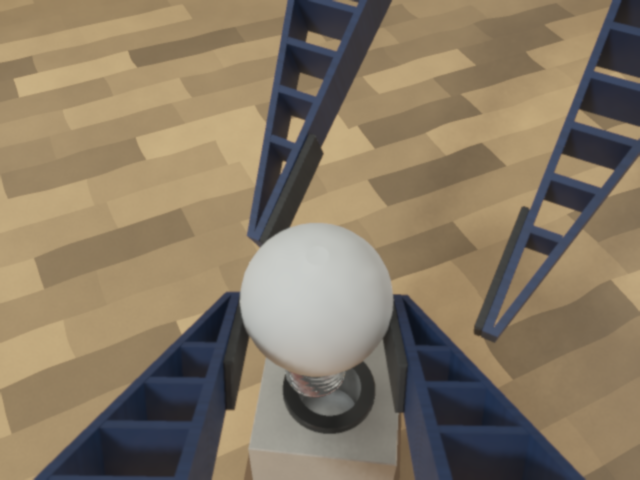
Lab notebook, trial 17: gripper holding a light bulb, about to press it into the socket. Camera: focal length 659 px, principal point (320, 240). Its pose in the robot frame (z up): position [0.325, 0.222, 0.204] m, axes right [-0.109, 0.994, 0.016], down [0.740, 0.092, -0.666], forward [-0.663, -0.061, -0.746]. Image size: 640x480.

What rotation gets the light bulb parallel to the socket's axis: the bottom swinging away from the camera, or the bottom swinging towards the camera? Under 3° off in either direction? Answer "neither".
Towards
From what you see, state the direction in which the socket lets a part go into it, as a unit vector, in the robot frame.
[0.00, 0.00, -1.00]
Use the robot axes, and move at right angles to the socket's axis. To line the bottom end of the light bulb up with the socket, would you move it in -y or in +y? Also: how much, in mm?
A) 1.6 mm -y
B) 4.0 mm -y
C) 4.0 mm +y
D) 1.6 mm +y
C
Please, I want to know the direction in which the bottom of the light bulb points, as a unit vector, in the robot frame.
[-0.09, -0.01, -1.00]
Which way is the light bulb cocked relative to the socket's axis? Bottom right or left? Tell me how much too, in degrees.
0°
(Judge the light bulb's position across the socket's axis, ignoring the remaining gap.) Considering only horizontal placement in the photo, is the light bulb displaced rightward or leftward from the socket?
It's displaced leftward.
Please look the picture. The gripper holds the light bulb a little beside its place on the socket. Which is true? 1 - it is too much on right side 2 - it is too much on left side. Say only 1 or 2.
2
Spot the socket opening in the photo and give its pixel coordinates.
(329, 386)
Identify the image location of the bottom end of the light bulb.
(315, 370)
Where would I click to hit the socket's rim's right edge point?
(360, 387)
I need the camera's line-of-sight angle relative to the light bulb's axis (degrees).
25°
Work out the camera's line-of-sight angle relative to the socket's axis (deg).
29°
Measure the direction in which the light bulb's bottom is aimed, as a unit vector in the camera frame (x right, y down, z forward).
[-0.01, 0.59, 0.81]
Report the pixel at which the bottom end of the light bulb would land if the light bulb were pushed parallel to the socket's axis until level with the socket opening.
(315, 384)
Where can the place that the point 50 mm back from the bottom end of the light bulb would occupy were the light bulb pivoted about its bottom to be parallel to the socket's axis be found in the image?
(317, 251)
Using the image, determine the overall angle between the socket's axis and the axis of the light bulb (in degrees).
5°
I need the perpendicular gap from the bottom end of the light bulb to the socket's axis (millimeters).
4.0 mm
